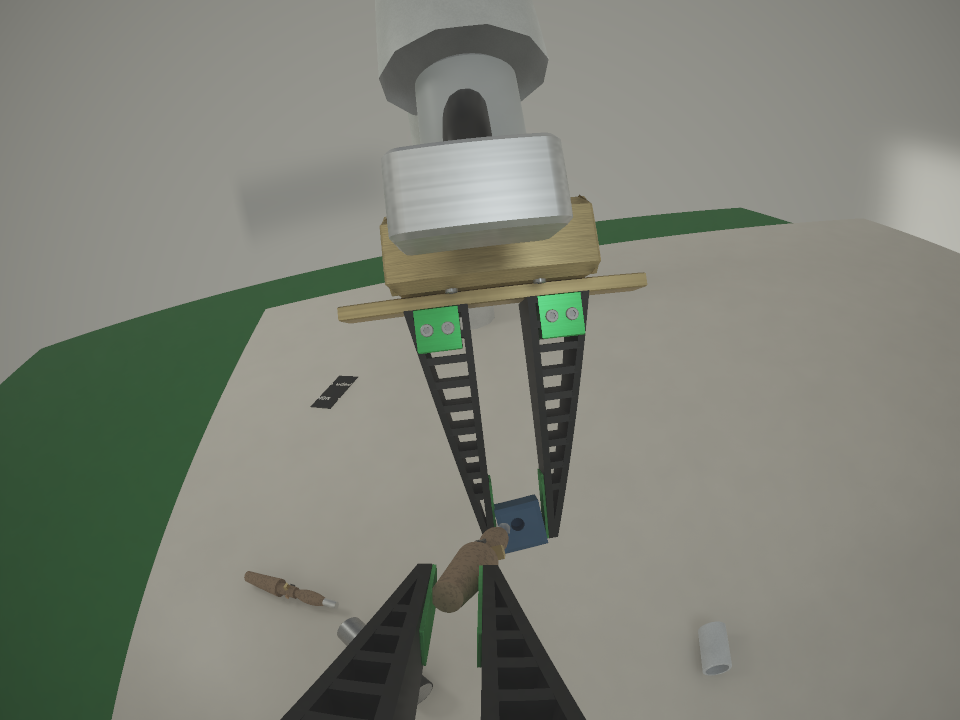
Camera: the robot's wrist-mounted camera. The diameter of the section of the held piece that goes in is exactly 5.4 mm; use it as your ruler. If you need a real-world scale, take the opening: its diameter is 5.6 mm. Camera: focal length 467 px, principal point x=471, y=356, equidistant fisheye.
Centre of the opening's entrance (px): x=517, y=524
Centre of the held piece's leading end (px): x=504, y=529
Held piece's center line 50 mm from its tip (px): x=474, y=565
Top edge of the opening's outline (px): x=517, y=518
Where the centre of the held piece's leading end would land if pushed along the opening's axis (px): x=503, y=526

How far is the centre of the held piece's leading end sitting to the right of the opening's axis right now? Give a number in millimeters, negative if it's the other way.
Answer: -5.7

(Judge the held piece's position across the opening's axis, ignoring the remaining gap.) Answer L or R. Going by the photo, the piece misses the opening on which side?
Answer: L

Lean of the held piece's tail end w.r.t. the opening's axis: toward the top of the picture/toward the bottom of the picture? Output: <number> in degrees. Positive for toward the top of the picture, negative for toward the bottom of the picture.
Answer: 0.6

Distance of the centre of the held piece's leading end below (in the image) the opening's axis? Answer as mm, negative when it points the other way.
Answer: 0.8

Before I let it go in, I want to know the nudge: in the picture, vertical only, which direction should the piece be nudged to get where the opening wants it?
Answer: Up

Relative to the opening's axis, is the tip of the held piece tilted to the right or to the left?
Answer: Right
